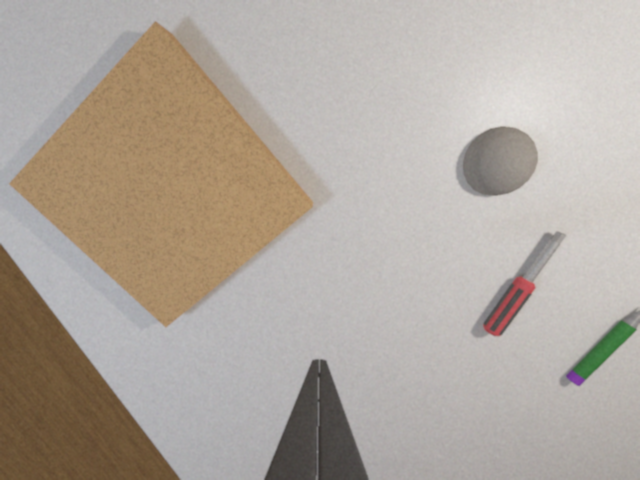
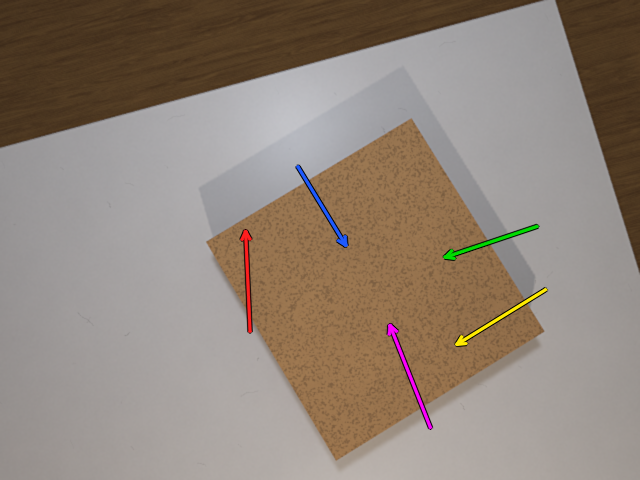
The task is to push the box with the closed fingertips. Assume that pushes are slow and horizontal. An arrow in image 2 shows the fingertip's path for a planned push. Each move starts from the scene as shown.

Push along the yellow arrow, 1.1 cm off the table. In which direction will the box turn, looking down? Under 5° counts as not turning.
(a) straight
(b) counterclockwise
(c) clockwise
c

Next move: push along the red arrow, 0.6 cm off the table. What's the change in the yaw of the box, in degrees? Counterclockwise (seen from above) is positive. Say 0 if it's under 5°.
-15

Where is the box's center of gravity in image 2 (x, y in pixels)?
[372, 285]
